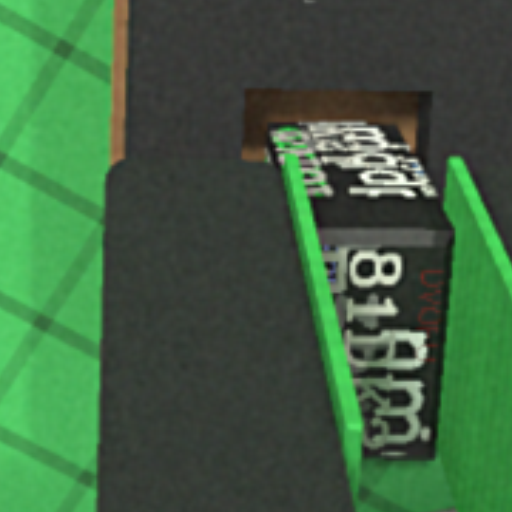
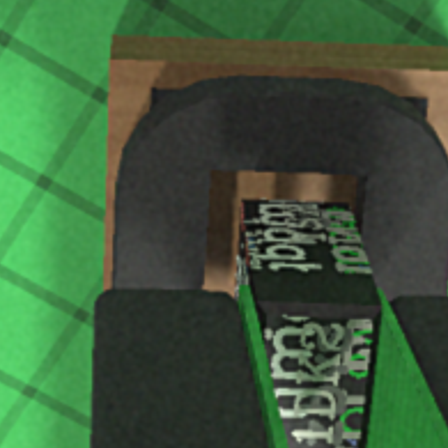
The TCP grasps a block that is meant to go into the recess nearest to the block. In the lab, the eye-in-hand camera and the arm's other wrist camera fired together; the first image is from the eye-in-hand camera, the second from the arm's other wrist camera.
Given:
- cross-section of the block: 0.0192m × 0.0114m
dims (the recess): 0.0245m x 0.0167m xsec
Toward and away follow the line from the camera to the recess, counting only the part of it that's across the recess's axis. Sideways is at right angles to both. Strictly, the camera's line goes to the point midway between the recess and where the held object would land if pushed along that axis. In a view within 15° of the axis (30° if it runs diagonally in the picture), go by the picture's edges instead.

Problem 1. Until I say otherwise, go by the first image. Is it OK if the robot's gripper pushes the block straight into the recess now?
Yes. It's lined up and straight, so slide it straight in.
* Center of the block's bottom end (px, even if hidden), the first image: (323, 220)
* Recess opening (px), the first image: (330, 219)
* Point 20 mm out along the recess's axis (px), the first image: (368, 318)
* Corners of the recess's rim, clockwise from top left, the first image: (244, 88), (433, 91), (412, 344), (232, 342)
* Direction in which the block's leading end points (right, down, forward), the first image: [-0.05, -0.27, 0.96]
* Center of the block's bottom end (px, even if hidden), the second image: (287, 277)
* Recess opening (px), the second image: (280, 276)
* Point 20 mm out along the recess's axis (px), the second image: (299, 370)
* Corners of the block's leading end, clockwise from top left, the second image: (248, 203), (337, 206), (323, 348), (238, 345)
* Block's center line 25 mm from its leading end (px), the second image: (311, 398)
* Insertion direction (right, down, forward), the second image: [0.01, -0.38, 0.93]
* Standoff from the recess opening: 0.2 mm
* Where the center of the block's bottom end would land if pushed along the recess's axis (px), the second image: (286, 276)
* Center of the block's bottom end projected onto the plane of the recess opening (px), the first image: (323, 219)
